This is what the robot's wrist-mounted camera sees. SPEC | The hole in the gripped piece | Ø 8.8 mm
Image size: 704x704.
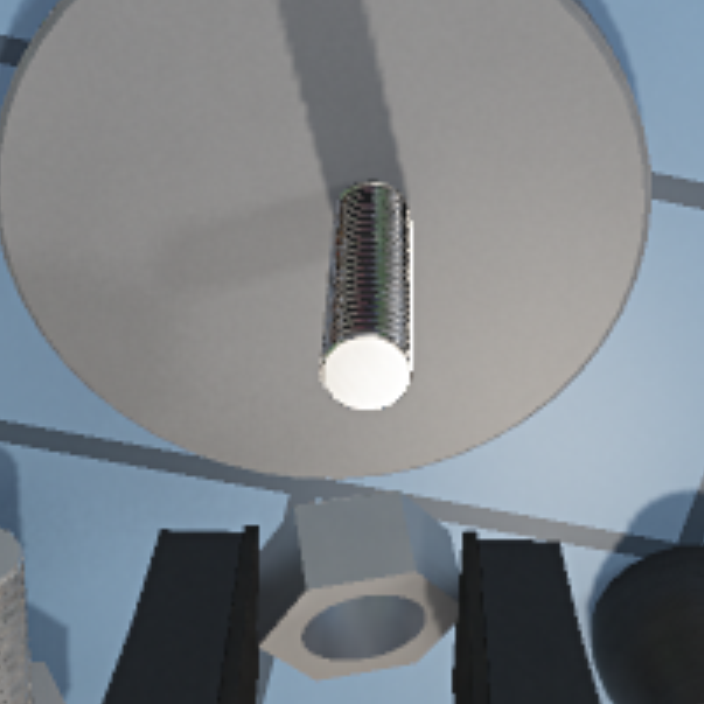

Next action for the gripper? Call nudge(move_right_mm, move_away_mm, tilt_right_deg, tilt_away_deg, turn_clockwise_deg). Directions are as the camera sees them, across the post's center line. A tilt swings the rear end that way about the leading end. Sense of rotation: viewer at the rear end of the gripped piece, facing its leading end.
nudge(0.8, -1.7, -11, -18, 0)
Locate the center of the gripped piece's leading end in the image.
[349, 544]
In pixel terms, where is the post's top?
[366, 374]
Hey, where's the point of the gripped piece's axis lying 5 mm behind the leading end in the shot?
[360, 605]
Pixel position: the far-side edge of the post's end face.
[364, 411]
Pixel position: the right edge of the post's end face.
[411, 375]
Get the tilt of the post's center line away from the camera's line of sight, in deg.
34
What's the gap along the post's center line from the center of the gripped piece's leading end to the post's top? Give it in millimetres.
19.8 mm
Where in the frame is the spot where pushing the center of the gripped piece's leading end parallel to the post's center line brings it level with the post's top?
[356, 390]
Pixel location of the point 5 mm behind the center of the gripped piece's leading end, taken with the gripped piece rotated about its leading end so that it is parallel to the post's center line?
[347, 591]
